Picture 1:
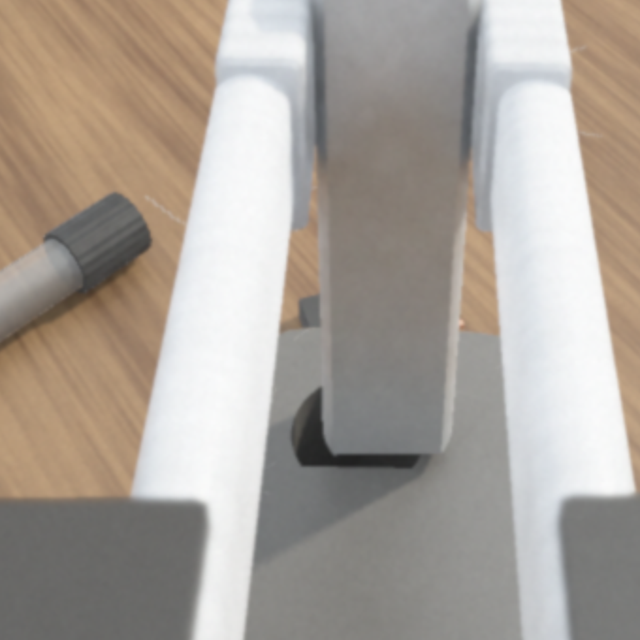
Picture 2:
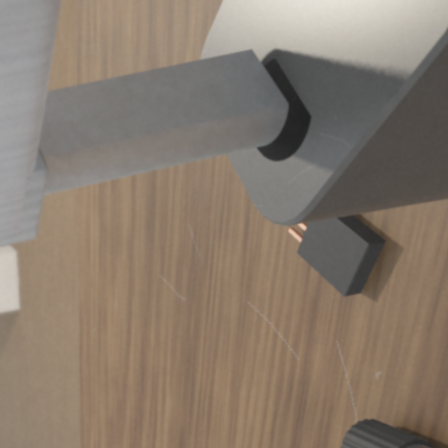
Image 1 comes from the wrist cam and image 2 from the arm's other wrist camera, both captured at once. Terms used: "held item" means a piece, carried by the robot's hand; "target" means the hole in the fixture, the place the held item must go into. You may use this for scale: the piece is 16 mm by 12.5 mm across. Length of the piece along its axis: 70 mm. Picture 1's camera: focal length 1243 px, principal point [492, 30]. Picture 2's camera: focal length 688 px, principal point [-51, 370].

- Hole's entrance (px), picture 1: [358, 432]
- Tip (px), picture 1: [388, 422]
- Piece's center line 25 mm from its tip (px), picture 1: [391, 282]
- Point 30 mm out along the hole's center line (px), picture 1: [369, 274]
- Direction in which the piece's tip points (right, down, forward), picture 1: [-0.06, 0.81, 0.58]
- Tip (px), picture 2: [258, 97]
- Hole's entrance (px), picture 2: [278, 110]
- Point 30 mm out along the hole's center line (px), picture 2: [111, 133]
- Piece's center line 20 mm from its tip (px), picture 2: [149, 121]
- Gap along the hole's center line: 0.2 cm
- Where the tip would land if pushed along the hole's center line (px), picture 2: [268, 96]
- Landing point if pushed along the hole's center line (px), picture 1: [387, 431]

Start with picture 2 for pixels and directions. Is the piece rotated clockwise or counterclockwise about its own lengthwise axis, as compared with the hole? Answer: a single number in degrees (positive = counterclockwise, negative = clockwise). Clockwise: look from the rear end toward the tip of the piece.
0

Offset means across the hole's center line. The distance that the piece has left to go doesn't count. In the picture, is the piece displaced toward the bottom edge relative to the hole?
No

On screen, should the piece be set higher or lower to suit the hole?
lower

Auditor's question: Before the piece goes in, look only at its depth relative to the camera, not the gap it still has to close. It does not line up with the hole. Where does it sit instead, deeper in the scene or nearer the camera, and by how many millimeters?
Deeper in the scene, 3 mm

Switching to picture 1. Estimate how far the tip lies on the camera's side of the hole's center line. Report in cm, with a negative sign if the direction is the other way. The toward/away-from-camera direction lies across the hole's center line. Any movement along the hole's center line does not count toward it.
0.0

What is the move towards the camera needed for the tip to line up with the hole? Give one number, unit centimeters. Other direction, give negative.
0.0

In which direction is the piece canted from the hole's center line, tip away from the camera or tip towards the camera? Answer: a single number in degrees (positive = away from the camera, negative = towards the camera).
-3

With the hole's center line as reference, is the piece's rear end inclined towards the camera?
No
